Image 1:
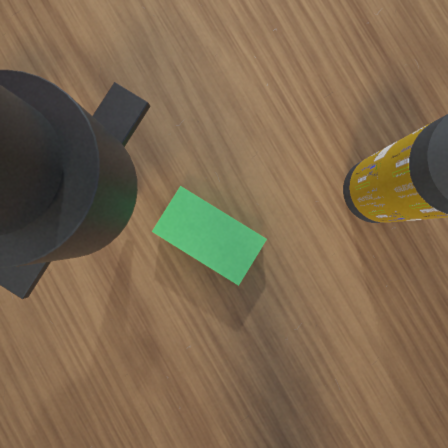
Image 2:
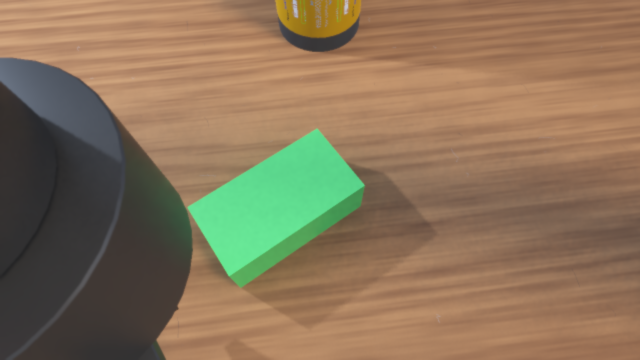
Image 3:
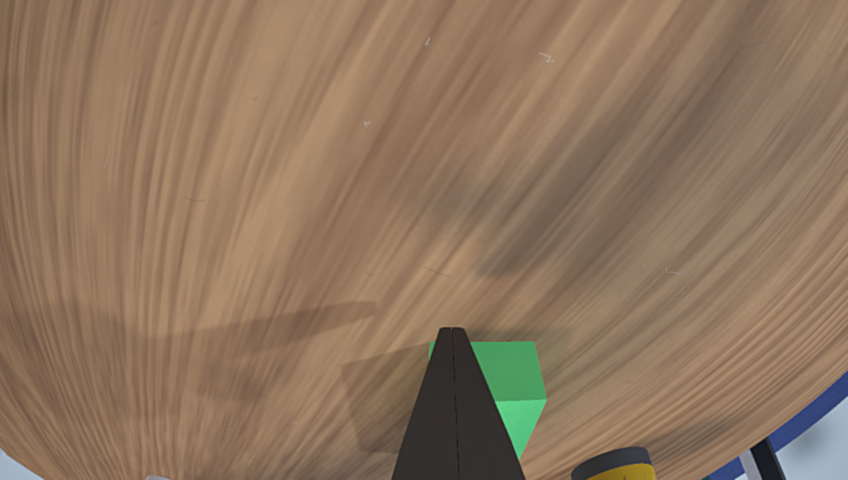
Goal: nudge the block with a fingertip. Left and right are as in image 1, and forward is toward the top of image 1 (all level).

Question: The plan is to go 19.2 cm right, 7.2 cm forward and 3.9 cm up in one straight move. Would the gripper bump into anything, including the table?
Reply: No
